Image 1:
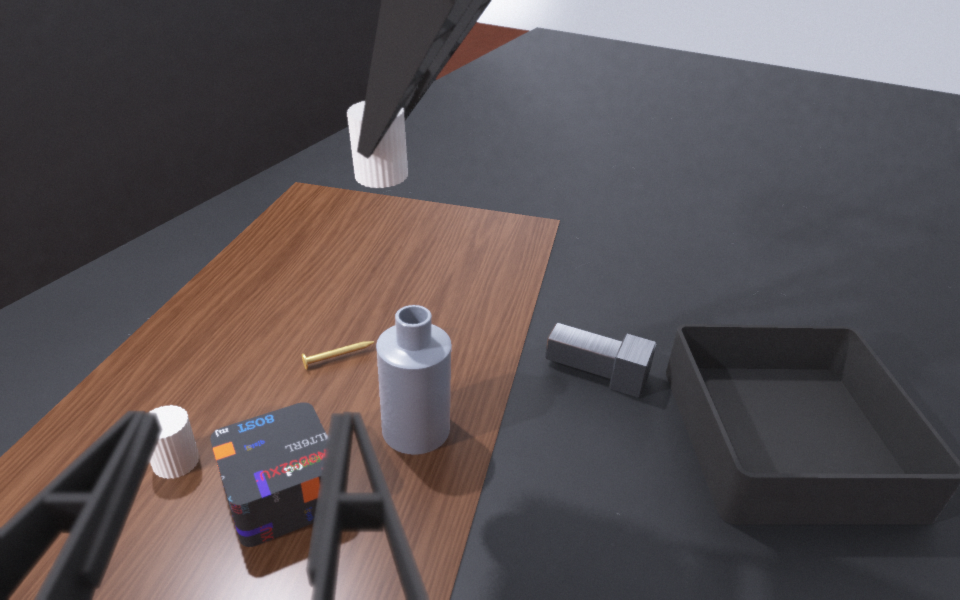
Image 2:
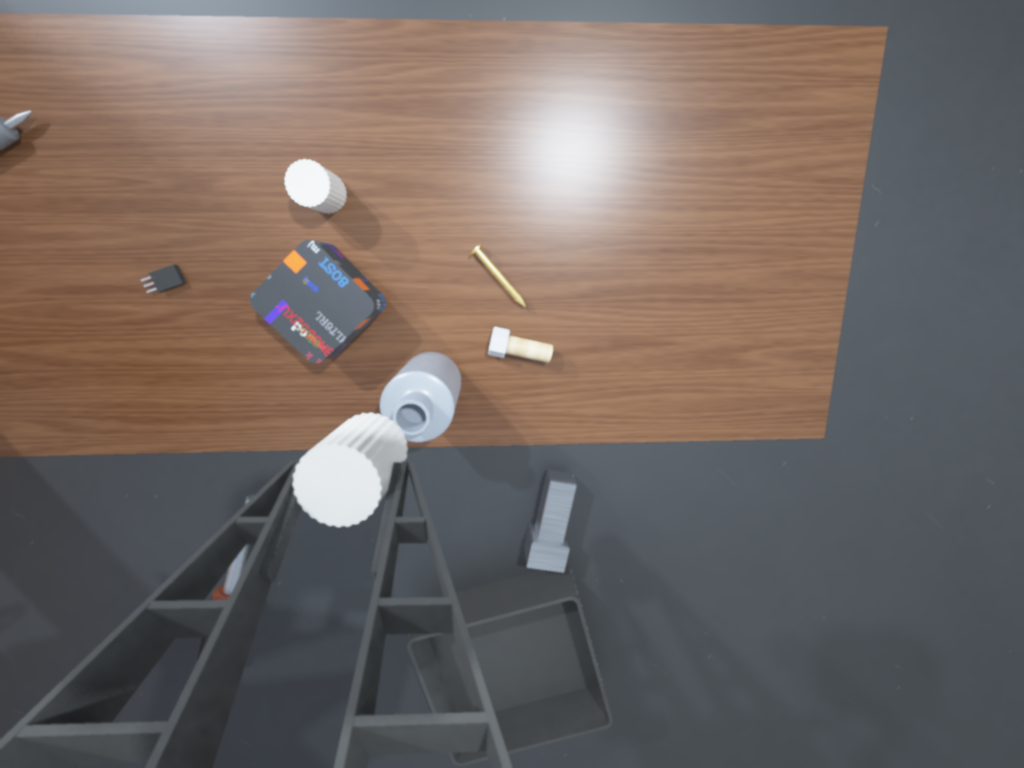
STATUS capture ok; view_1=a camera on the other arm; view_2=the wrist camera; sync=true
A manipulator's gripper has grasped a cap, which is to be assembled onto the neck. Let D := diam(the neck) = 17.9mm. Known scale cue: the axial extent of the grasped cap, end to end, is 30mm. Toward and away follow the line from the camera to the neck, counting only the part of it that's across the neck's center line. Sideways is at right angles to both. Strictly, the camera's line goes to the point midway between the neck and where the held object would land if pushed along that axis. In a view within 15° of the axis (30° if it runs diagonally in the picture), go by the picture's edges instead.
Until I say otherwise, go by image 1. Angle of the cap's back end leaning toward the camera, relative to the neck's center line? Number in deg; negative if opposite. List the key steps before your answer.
Leading end at (381,175)
10 mm back along its center line: (379,154)
If it were straight, that would be at (380,153)
The difference has a component of 0.4 px toward the camera
At about 0.94 px/mm, that's 0.4 / 0.94 = 0.4 mm
Its back end leans asin(0.4 / 10) = 2° that way, so its leading end points away from the camera
=> 2
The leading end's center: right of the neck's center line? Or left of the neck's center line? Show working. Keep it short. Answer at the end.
Leading end at (381,175), neck at (413,315)
Gap along the axis ≈ 73.6 mm
Pushed straight on, it lands at (388,310)
Its miss has a component of 24.7 px left
Scale that way ≈ 2.01 px/mm
Offset = 24.7 / 2.01 = 12.3 mm
=> left
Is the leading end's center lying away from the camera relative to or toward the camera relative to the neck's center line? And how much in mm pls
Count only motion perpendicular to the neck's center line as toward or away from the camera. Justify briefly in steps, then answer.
Image 1: leading end at (381,175), neck at (413,315)
Image 2: leading end at (371,447), neck at (411,417)
Let g be the gap along the axis, d the offset away from image 1's camera, and s the offset to the right in image 1
s ≈ -12.2 mm
In image 1 it looks 61.7 mm out along the axis: 0.8 g + 0.6 d + 0.01 s = 61.7
In image 2 it looks 14.1 mm out along the axis: 0.34 g - 0.73 d + 0.6 s = 14.1
Solving: g = 73.6 mm, d = 4.9 mm
=> away, 4.9 mm
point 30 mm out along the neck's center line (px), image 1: (412,264)
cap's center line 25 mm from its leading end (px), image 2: (343,479)
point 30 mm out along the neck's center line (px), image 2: (399,439)
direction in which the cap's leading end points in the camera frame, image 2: [0.01, -0.21, 0.98]
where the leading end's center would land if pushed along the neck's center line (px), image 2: (410,391)
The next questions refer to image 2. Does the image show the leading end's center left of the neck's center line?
yes
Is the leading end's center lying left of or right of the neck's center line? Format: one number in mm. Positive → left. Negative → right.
6.9
